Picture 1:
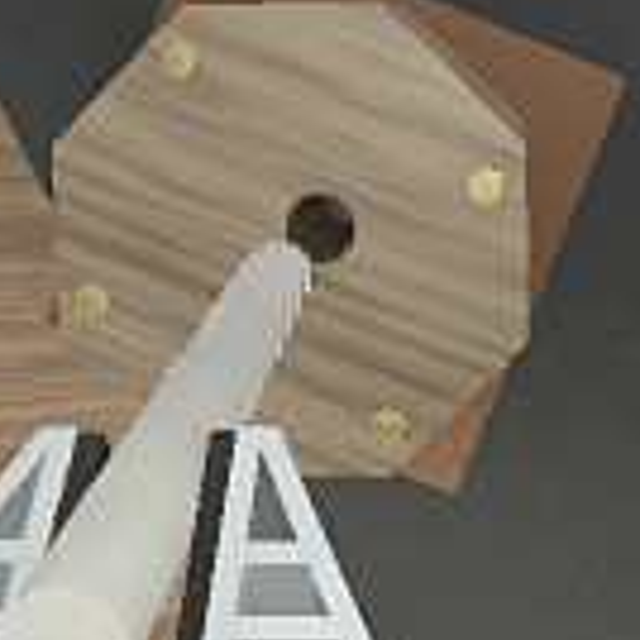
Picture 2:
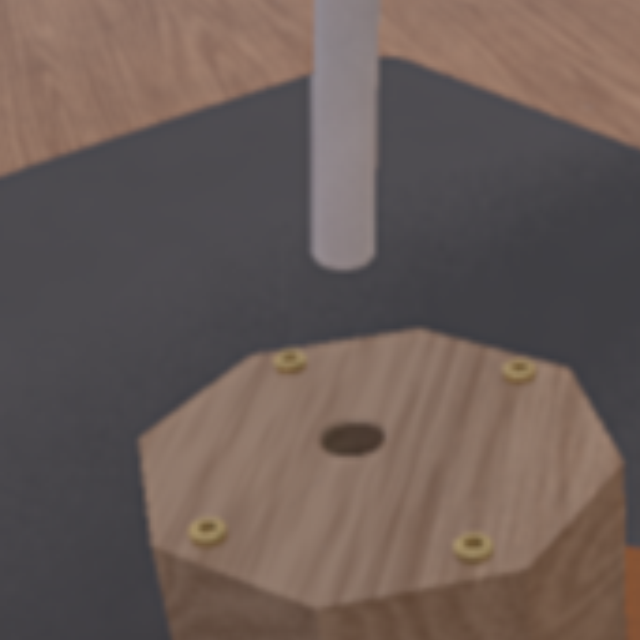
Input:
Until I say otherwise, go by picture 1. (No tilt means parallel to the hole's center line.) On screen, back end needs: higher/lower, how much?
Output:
Higher, 5°

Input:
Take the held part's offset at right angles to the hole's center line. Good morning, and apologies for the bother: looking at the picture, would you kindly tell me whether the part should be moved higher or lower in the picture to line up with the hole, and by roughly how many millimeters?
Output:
Higher, by 1.1 mm

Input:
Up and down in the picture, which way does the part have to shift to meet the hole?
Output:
Up
